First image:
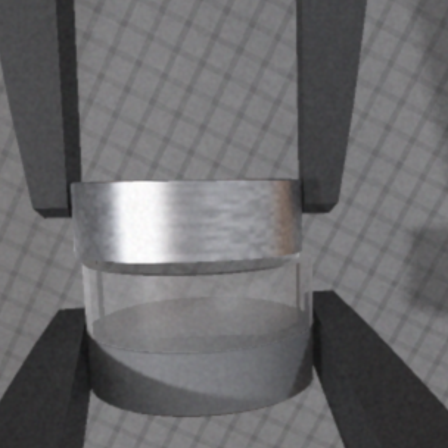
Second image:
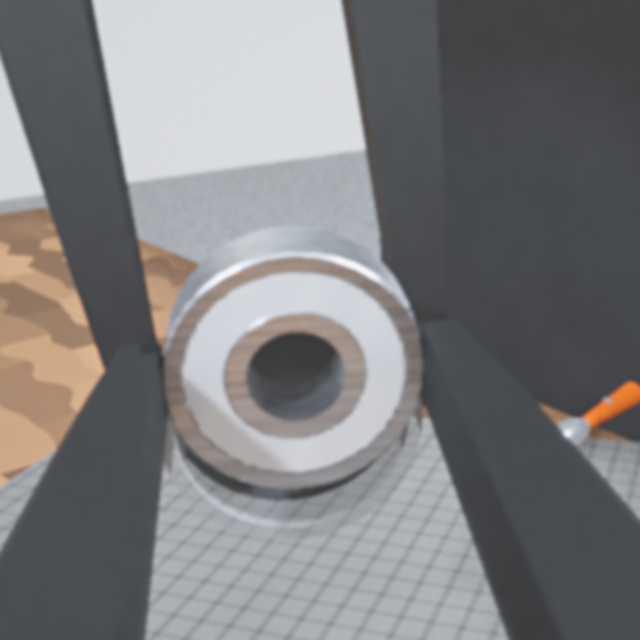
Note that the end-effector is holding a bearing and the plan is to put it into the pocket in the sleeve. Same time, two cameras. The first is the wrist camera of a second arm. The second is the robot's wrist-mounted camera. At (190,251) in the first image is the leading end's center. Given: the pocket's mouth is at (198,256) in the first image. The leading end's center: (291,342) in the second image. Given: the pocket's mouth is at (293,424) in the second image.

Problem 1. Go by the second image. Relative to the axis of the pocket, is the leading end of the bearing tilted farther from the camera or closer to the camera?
Closer
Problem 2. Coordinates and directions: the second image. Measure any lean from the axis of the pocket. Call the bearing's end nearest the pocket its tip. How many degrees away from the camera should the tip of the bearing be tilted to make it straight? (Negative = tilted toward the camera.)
4°
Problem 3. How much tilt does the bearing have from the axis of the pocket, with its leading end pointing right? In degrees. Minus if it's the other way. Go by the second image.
1
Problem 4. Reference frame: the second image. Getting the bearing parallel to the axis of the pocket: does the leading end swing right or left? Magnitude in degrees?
Left, 1°
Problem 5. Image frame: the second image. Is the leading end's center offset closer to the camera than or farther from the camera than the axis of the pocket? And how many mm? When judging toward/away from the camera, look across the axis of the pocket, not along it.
Closer, 15.1 mm
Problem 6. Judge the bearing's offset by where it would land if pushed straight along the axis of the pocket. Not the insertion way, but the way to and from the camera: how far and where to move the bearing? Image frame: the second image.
15.1 mm farther from the camera
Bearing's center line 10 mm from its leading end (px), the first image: (188,191)
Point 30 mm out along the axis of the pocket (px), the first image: (191,91)
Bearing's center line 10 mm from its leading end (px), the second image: (295,371)
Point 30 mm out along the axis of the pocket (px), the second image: (307,521)
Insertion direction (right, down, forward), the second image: [-0.17, -0.30, 0.94]
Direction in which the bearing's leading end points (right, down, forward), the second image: [-0.16, -0.36, 0.92]
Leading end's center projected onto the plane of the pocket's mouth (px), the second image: (290,335)
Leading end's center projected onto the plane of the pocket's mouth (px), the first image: (190,269)
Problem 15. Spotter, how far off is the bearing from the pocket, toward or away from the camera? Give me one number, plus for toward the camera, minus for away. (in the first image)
+15.1 mm
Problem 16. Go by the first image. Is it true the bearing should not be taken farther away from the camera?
No
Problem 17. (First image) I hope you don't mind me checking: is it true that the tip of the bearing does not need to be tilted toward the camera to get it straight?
Yes
